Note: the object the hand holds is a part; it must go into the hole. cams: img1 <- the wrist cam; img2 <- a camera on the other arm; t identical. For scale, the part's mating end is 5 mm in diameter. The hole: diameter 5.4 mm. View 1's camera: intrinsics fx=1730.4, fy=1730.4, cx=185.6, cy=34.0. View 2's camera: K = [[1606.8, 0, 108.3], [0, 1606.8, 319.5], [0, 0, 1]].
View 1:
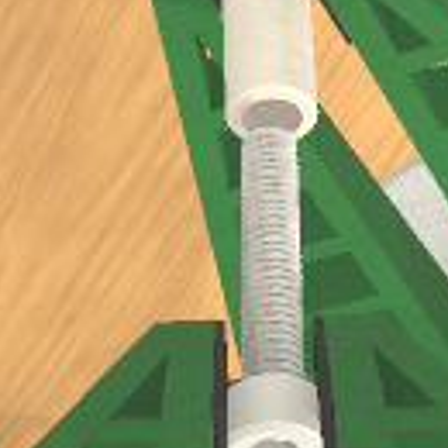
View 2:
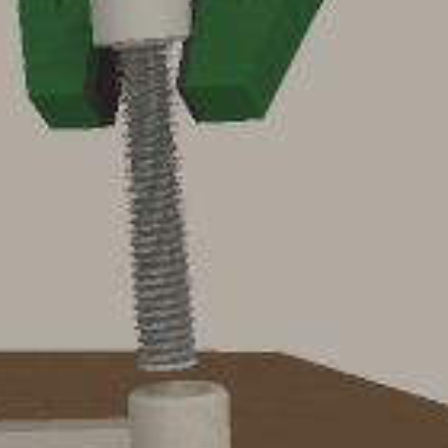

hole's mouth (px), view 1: [272, 118]
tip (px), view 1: [269, 143]
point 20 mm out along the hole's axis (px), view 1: [282, 310]
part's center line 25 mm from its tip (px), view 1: [273, 392]
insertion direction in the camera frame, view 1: [-0.01, -0.73, 0.68]
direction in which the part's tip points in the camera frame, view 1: [0.02, -0.73, 0.69]
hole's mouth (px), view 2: [177, 389]
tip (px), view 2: [168, 366]
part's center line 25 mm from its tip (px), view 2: [143, 52]
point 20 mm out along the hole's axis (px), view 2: [164, 141]
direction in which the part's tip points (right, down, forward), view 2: [0.08, 0.99, 0.12]
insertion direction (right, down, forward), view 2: [0.06, 0.99, 0.14]
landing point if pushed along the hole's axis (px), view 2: [169, 391]
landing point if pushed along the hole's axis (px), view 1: [268, 125]

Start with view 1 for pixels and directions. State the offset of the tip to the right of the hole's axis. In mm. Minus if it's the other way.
-0.4

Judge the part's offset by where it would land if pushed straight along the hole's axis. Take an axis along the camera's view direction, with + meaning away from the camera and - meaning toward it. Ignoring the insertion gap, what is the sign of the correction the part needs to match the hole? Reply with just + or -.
-

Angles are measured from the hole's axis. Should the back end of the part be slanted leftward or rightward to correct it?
It should be slanted rightward.

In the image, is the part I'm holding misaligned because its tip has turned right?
Yes
